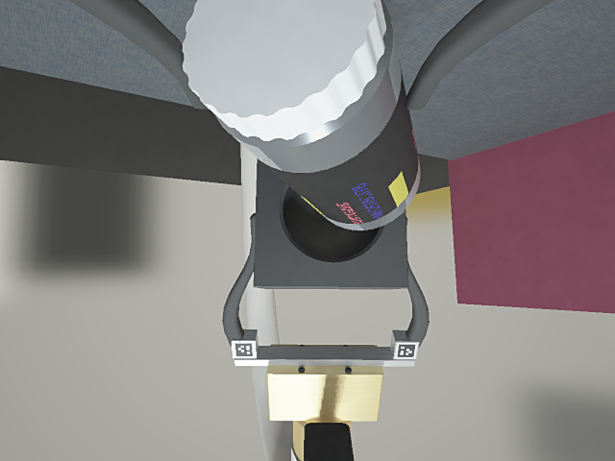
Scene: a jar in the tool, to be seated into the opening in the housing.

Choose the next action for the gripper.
Tilt the jar's tail end 20° right and 5° down in the image, pivoting on its leading end. Move the jar 13.3 mm left and 8.7 mm down in the image. Then push it straight in.
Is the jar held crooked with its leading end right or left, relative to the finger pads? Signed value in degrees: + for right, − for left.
20
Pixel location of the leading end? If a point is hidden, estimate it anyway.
(363, 177)
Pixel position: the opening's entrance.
(333, 208)
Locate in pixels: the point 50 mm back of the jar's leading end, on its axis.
(336, 131)
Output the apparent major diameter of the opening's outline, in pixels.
101 px
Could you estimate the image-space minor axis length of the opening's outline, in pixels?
98 px
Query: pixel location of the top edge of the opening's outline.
(332, 160)
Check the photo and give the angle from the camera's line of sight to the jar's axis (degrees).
24°
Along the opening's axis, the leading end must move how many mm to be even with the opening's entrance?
Unclear when looking along the axis: about 18 to 41 mm. A side view would help.
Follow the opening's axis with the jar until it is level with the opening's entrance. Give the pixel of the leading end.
(356, 193)
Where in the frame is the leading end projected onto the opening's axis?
(337, 194)
